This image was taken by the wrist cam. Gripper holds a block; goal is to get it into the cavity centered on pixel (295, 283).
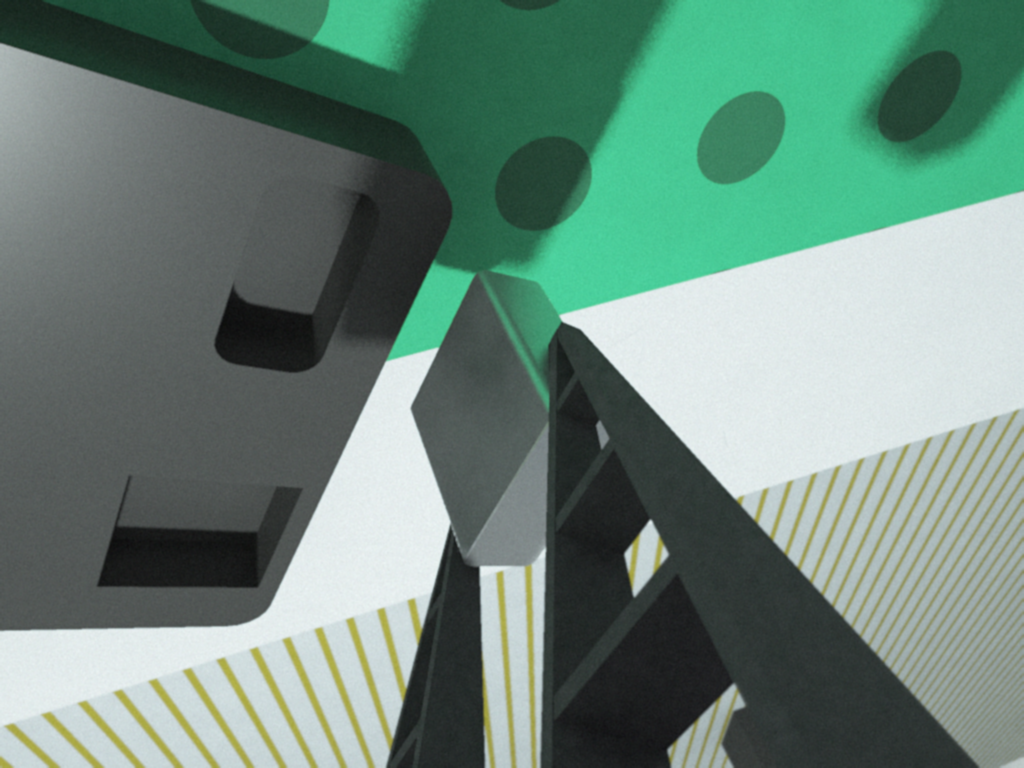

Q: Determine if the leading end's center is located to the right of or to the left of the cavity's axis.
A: right

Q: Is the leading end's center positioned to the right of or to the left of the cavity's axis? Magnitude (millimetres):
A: 30 mm right

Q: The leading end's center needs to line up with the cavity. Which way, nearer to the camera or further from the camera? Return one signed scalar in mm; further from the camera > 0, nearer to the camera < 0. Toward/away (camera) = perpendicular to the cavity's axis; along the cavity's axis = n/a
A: -20

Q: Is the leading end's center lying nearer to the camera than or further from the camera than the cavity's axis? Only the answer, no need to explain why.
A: further

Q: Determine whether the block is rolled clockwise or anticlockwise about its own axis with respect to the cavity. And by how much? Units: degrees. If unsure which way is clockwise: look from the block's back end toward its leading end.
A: 1.1 degrees anticlockwise

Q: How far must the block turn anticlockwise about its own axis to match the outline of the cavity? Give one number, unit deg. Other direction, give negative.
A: -1.1
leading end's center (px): (473, 350)
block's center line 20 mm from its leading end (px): (502, 412)
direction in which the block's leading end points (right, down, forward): [-0.32, -0.65, 0.69]
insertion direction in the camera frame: [-0.32, -0.65, 0.69]
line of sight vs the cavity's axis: 34.9 degrees
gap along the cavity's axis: 16 mm
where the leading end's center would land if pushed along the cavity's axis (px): (452, 305)
